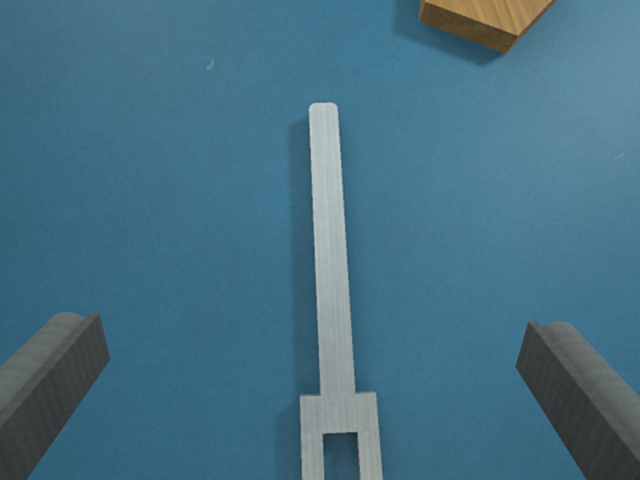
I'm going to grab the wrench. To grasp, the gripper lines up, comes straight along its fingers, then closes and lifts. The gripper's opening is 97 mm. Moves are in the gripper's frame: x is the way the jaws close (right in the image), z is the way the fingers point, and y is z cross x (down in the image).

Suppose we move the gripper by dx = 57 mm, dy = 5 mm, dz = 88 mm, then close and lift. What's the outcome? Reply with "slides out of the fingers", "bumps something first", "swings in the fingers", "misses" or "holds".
bumps something first

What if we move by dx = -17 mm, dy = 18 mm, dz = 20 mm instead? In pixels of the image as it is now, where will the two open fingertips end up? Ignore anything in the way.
[93, 341] and [420, 347]

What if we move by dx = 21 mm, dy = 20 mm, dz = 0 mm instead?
[204, 402] and [583, 409]

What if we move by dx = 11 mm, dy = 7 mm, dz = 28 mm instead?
[191, 298] and [509, 305]

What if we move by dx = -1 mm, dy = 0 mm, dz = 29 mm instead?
[149, 275] and [473, 281]
